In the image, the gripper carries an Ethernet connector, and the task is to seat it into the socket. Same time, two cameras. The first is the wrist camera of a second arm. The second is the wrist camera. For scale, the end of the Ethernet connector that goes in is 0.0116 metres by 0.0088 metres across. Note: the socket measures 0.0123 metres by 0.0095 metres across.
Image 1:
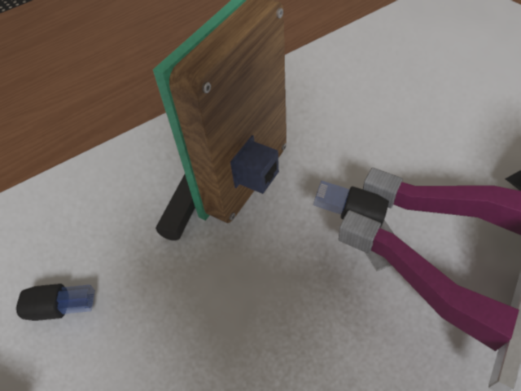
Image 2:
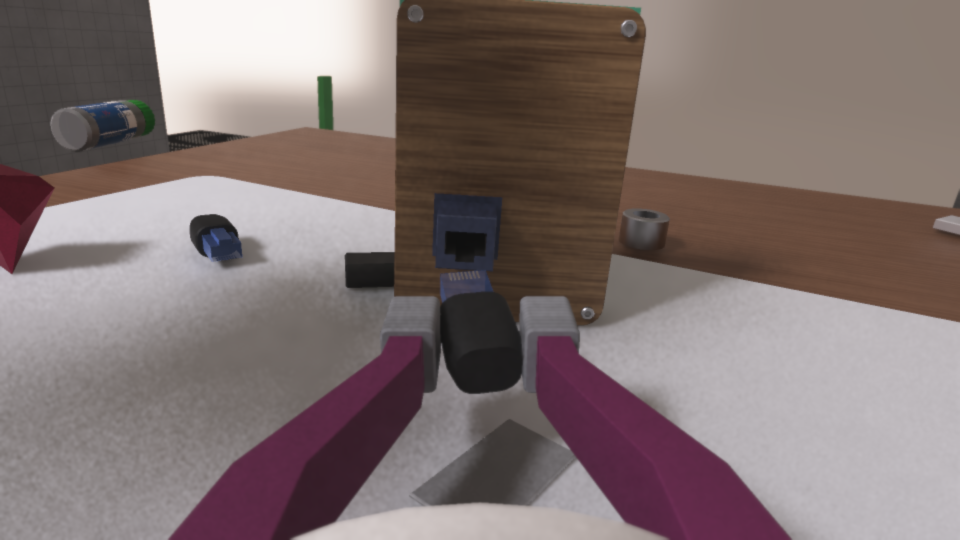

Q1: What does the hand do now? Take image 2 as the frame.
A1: Swing the Ethernet connector's rear end 11.2° left and 8.9° closer to the camera, pivoting on its tip. Turn it 3.6° clockwise, as seen from its rear end. Shift the Ethernet connector 1 mm closer to the camera. Then guide it straight in.
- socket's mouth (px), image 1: (270, 172)
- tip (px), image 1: (316, 192)
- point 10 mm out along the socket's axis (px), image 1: (287, 179)
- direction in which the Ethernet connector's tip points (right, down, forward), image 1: [-0.94, -0.32, 0.12]
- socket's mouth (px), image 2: (465, 243)
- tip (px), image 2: (462, 282)
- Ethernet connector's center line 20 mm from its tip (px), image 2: (476, 328)
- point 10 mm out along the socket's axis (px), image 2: (464, 255)
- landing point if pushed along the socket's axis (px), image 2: (465, 247)
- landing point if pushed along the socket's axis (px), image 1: (270, 174)

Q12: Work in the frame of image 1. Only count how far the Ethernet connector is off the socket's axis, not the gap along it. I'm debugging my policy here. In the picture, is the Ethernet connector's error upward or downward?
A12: Downward

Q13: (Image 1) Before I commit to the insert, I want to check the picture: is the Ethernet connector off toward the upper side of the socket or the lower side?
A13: It's off toward the lower side in the picture.
